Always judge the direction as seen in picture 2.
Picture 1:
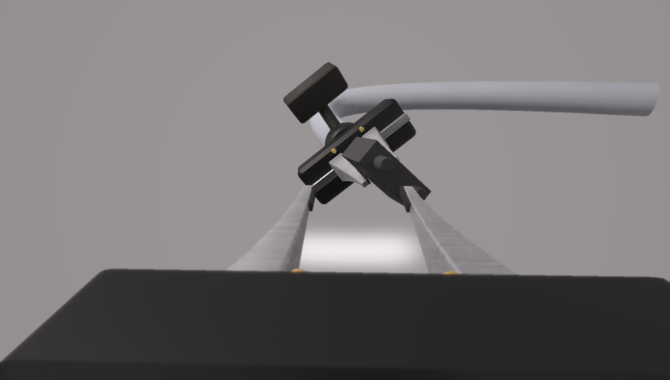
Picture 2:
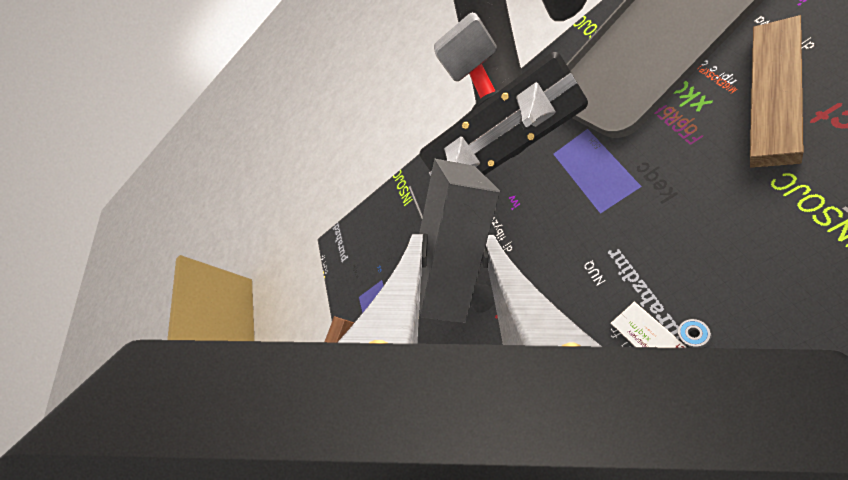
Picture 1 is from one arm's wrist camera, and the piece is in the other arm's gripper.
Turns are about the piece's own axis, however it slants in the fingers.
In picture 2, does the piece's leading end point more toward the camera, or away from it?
Away
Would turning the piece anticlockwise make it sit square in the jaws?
Yes
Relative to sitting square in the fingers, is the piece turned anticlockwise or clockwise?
Clockwise
